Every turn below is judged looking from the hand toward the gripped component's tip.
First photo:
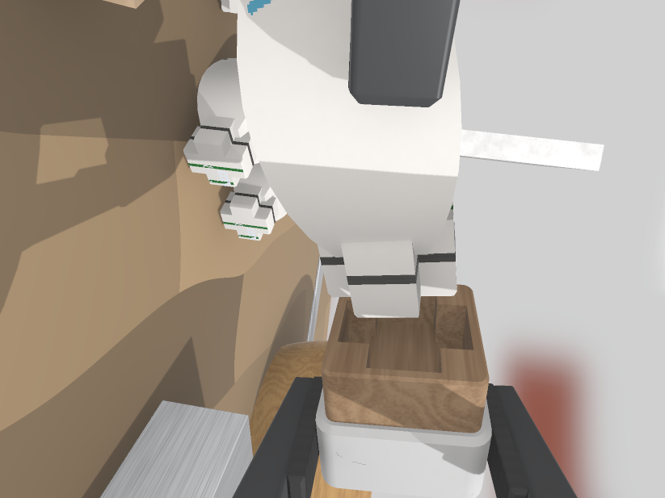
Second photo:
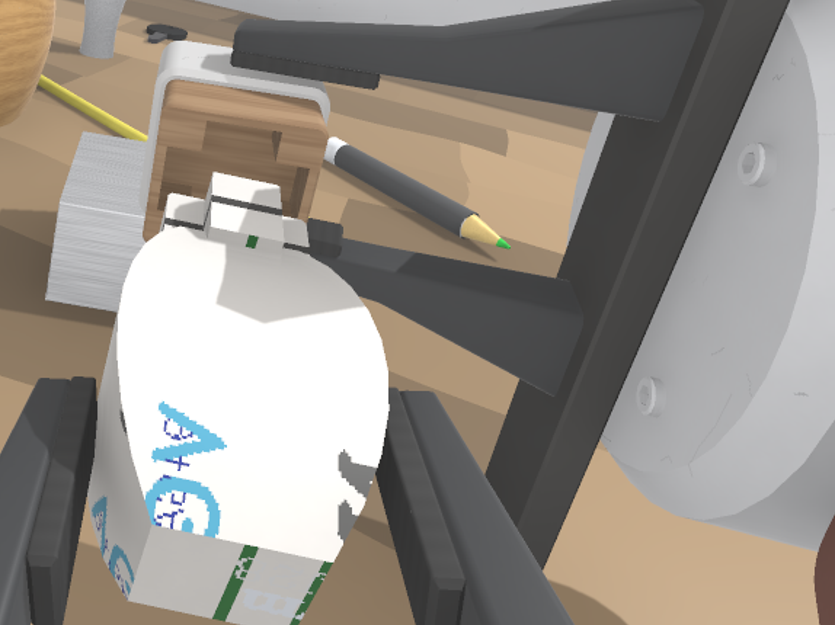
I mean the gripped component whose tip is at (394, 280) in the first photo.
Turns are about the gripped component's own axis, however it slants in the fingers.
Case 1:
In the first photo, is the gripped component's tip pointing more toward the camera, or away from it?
Away
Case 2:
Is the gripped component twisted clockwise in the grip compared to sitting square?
Yes
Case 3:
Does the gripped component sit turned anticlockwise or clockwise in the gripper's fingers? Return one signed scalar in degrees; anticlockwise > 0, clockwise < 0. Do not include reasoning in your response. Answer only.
-12
